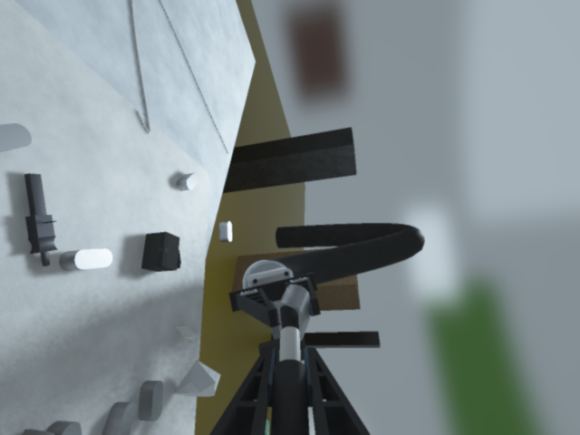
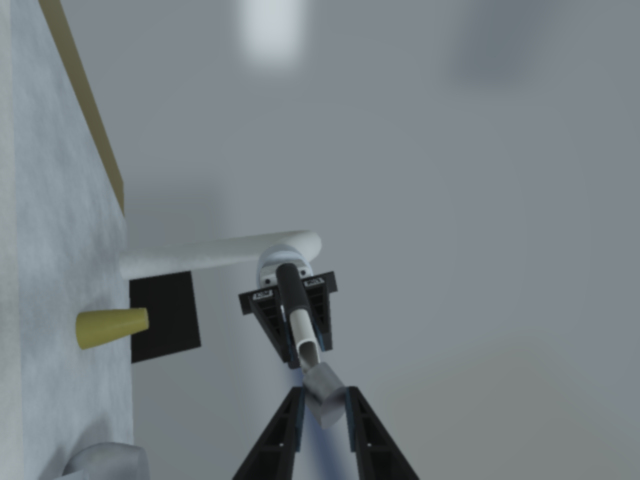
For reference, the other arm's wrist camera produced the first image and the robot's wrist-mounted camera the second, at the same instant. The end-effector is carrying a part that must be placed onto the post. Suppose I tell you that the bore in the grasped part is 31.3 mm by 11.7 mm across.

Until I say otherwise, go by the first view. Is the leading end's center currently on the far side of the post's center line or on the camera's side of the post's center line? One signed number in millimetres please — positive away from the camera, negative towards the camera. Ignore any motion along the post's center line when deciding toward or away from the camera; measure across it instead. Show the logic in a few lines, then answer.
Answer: Leading end at (289, 323), post at (290, 346)
Gap along the axis ≈ 12.2 mm
Pushed straight on, it lands at (289, 339)
Its miss has a component of 7.1 px towards the camera
Scale that way ≈ 1.26 px/mm
Offset = 7.1 / 1.26 = 5.6 mm
Final answer: -5.6

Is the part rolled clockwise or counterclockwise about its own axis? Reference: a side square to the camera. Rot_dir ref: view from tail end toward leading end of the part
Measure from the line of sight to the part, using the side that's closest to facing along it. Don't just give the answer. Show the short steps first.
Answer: Across its leading end, its midline runs from (278, 320) to (302, 326)
Square to the camera, that would run from (278, 317) to (301, 329)
So it's rolled about 18° clockwise
Final answer: Clockwise

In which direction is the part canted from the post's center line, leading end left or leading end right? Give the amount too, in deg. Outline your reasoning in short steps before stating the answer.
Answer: Leading end at (289, 323)
10 mm back along its center line: (295, 311)
If it were straight, that would be at (289, 312)
The difference has a component of 5.4 px right
At about 1.55 px/mm, that's 5.4 / 1.55 = 3.5 mm
Its tail end leans asin(3.5 / 10) = 20° that way, so its leading end points left
Final answer: 20° left

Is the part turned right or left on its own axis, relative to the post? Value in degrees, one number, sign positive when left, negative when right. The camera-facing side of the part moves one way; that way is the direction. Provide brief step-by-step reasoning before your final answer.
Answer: Across its leading end, its midline runs from (278, 320) to (302, 326)
Matched to the post, that would run from (278, 320) to (302, 327)
So it's rolled about 2° left
Final answer: +2

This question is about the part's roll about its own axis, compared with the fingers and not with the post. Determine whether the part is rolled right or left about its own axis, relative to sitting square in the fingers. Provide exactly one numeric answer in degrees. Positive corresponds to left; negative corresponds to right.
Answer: -1

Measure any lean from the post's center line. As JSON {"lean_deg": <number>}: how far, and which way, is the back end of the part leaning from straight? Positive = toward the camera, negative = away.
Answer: {"lean_deg": 9}

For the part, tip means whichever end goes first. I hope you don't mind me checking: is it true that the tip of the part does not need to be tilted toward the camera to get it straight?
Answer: No

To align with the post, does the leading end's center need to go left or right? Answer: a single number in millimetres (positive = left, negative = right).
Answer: 0.0
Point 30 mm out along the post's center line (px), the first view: (290, 310)
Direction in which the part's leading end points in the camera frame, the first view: [-0.35, 0.51, -0.79]
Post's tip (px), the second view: (309, 358)
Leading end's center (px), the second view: (315, 383)
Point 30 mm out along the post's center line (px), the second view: (323, 409)
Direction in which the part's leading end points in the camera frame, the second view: [-0.58, -0.49, 0.65]
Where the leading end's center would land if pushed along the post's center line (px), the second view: (310, 364)

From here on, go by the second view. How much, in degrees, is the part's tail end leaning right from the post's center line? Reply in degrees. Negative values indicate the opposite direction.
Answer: +20
